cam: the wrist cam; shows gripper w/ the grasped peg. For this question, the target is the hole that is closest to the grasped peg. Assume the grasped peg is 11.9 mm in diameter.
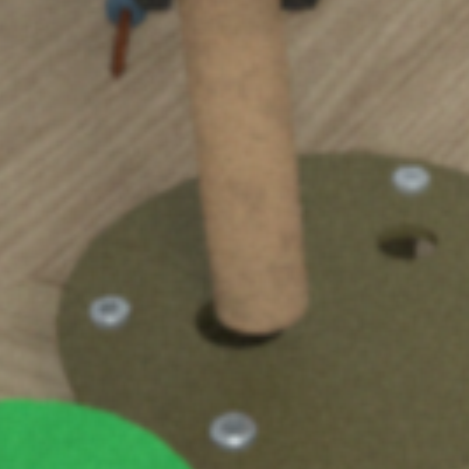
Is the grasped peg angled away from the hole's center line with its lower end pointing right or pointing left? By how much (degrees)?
Right, 2.4°
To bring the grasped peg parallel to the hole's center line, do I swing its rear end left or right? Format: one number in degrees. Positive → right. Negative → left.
2.4
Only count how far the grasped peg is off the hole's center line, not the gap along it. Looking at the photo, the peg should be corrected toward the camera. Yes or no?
No
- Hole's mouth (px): (241, 319)
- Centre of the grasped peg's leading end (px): (261, 303)
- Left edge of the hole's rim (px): (194, 321)
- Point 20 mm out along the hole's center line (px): (233, 194)
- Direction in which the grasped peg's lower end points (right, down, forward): [0.07, 0.86, 0.50]
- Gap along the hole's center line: 0.007 m
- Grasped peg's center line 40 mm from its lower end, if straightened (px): (247, 23)
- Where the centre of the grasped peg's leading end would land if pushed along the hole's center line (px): (263, 343)
